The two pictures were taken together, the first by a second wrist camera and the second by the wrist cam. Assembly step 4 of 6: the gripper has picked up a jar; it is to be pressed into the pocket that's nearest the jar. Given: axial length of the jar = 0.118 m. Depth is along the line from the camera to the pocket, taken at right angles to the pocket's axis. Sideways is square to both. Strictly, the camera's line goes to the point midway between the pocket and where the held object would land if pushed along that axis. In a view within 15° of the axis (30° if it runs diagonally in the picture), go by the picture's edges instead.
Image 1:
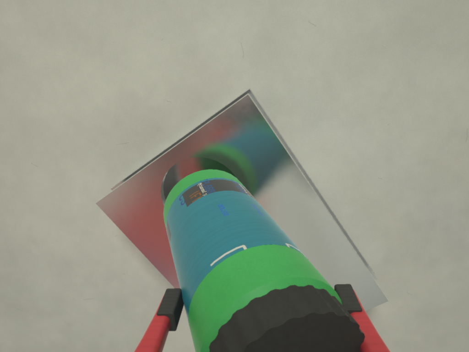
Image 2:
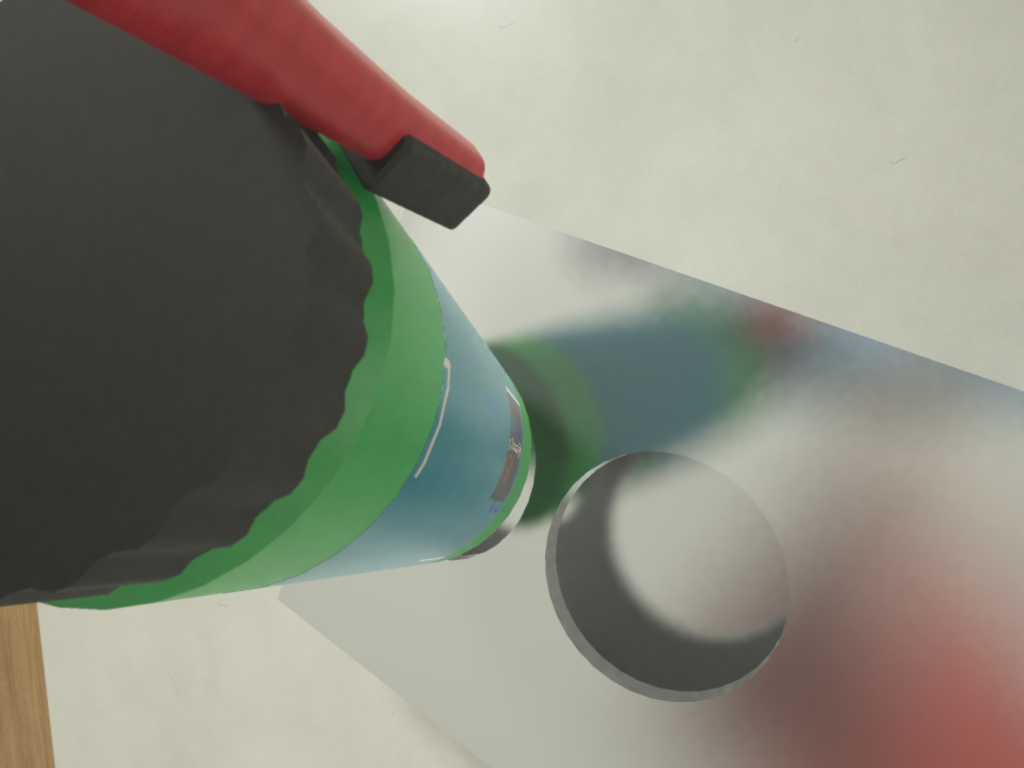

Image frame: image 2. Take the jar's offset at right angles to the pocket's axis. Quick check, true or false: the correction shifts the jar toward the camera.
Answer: False

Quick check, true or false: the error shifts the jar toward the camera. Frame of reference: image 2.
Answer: True

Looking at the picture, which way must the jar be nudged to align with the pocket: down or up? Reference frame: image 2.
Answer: Down

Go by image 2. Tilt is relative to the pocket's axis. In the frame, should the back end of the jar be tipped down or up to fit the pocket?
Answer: down

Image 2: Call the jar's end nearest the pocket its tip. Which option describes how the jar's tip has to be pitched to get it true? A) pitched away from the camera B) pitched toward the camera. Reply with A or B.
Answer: B

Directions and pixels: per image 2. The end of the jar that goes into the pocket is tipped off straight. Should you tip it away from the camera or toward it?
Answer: toward
